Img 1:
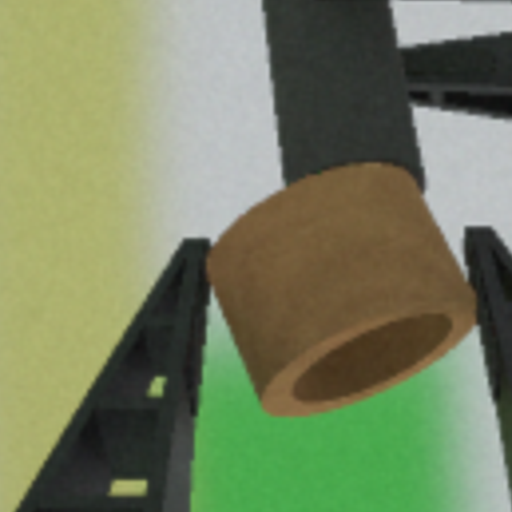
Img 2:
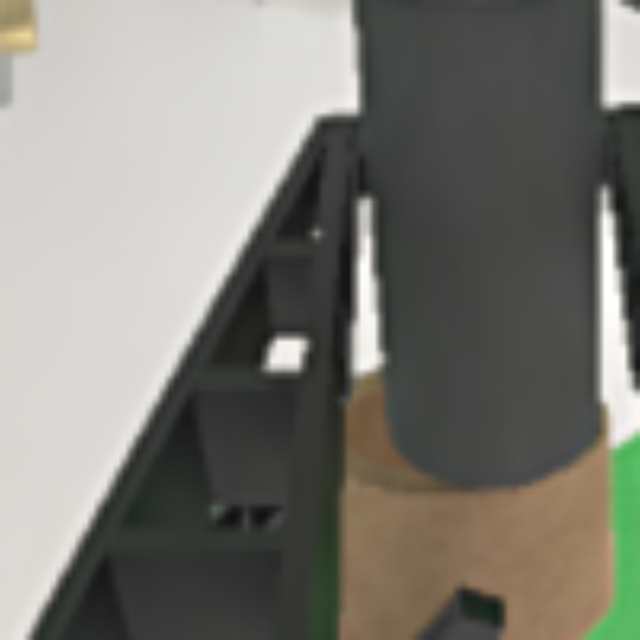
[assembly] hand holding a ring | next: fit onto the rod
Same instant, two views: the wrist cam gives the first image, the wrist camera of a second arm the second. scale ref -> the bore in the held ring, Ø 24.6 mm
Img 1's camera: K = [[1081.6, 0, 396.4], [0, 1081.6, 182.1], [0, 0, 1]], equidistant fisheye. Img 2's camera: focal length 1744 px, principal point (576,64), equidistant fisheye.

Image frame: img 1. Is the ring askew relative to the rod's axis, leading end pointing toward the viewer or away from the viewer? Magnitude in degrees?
toward, 1 degree

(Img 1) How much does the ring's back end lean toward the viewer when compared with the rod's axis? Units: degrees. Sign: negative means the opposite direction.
-1

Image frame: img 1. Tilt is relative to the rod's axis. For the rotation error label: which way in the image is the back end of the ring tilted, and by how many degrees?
Right, 16°

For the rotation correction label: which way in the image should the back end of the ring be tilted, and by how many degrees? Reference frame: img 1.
Left, 16°

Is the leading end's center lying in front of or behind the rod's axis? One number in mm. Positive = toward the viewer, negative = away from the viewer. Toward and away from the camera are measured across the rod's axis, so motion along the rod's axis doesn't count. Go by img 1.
4.6
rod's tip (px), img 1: (356,195)
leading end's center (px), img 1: (312,231)
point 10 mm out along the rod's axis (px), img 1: (366,253)
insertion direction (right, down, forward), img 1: [-0.16, -0.86, 0.48]
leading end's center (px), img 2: (453,418)
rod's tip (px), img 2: (492,414)
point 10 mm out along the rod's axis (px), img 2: (495,483)
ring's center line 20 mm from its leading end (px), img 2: (463,576)
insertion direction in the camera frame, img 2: [0.00, -0.86, -0.51]
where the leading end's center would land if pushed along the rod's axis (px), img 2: (451,366)
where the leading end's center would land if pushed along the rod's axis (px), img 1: (306,188)

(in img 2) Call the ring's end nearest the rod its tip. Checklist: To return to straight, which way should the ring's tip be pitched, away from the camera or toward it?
The tip should be pitched 16° toward the camera.

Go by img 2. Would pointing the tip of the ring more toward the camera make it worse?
No
